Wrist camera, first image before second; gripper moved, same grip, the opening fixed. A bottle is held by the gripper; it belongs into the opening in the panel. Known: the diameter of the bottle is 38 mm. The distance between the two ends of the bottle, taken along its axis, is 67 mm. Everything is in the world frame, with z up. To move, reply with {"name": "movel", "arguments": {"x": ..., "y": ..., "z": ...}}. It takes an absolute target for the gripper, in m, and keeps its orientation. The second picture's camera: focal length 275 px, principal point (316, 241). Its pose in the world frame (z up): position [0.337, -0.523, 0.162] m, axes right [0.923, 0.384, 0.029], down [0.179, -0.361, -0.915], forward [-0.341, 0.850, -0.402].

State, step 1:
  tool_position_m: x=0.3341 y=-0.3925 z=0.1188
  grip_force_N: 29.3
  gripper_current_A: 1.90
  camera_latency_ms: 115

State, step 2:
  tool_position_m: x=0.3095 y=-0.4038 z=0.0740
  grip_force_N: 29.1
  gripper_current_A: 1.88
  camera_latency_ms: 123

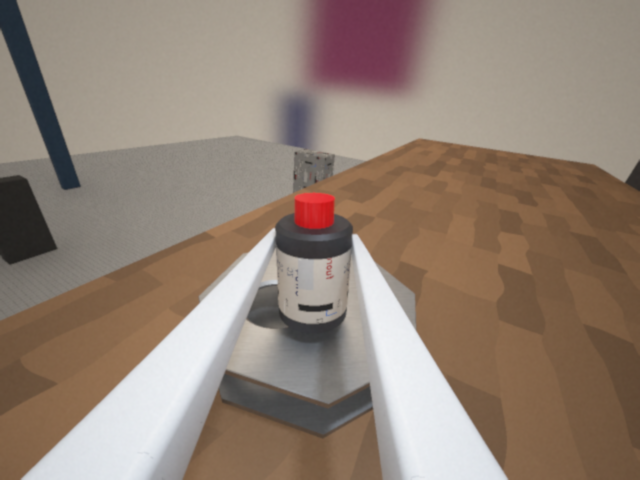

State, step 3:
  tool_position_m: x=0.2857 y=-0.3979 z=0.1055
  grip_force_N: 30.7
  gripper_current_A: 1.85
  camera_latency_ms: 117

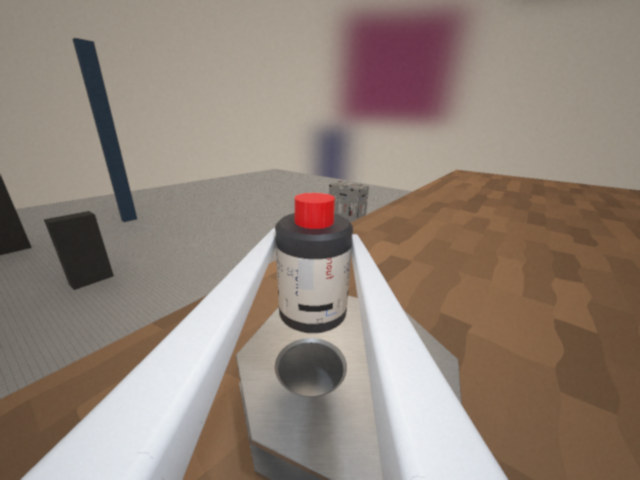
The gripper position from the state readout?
x=0.2857 y=-0.3979 z=0.1055

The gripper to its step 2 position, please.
{"name": "movel", "arguments": {"x": 0.3095, "y": -0.4038, "z": 0.0740}}

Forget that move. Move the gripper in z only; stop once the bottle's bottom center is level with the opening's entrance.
{"name": "movel", "arguments": {"x": 0.2857, "y": -0.3979, "z": 0.0712}}

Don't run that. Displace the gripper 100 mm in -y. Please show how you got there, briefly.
Now at x=0.2857 y=-0.3979 z=0.1055
Move by x=0.0000 y=-0.1000 z=0.0000
x: 0.2857 + 0.0000 = 0.2857
y: -0.3979 - 0.1000 = -0.4979
z: 0.1055 + 0.0000 = 0.1055
=> {"name": "movel", "arguments": {"x": 0.2857, "y": -0.4979, "z": 0.1055}}
